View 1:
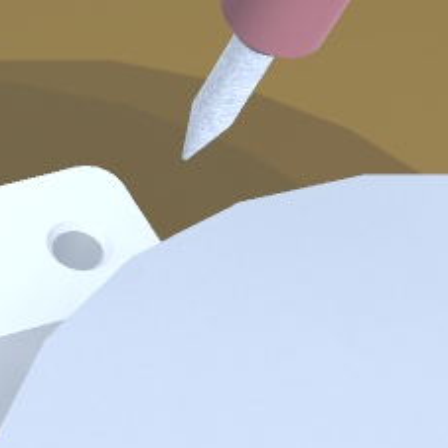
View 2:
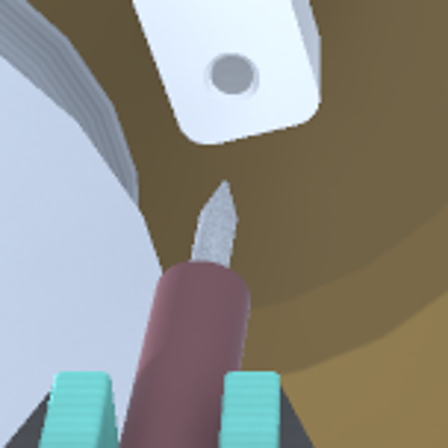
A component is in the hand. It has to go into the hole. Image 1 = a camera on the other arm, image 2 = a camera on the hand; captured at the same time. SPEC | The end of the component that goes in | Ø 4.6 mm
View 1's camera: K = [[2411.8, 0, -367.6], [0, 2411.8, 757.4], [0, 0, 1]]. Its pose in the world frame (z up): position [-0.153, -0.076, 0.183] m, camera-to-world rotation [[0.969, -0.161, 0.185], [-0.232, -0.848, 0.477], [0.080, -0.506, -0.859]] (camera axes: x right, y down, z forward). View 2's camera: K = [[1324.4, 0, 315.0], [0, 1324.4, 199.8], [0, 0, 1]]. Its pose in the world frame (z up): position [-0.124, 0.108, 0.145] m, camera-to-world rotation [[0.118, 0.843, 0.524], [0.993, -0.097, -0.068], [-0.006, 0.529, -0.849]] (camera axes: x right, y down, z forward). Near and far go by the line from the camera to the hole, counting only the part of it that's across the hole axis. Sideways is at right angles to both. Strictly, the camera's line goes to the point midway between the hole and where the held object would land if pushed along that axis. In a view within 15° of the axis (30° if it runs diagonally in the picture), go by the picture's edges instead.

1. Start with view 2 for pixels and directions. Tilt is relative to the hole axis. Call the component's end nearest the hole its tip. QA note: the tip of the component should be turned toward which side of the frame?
Left
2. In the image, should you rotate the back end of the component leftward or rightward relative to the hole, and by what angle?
Rightward, 2°
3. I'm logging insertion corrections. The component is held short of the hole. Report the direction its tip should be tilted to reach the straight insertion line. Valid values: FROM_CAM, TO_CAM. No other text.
FROM_CAM
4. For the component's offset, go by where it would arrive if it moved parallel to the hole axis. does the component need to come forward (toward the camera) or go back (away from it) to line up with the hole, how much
forward, 8.1 mm
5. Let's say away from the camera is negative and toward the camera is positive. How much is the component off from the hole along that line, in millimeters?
-8.1 mm
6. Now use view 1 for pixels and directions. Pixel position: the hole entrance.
(79, 245)
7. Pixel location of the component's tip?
(185, 157)
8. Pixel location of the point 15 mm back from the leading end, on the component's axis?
(247, 56)
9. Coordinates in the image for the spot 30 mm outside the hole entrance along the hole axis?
(152, 36)
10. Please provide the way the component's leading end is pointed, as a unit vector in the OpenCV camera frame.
[-0.22, 0.45, 0.86]
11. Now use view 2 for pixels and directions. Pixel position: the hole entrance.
(231, 78)
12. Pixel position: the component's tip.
(225, 183)
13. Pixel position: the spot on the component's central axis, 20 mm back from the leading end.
(204, 291)
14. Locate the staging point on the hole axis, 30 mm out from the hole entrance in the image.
(215, 197)
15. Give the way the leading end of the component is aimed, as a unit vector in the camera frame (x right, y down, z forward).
[0.07, -0.63, 0.77]
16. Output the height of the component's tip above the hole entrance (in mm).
13.4 mm
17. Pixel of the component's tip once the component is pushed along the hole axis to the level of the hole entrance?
(231, 132)
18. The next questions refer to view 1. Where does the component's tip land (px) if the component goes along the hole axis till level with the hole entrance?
(151, 244)
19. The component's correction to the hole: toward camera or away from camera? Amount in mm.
Toward camera, 3.5 mm.
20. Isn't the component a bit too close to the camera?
No
